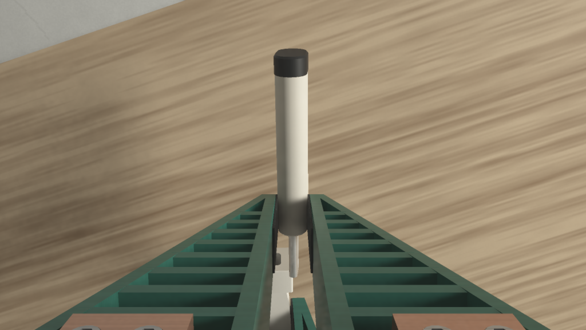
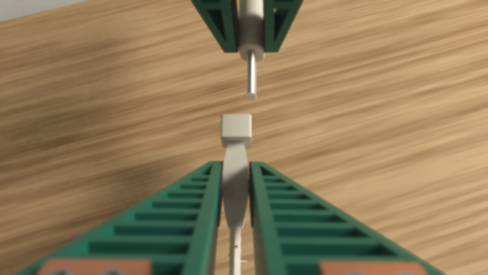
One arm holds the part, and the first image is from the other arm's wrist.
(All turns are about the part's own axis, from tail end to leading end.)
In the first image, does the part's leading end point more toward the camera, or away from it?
toward
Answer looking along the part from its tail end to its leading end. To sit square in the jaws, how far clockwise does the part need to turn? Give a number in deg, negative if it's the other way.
2
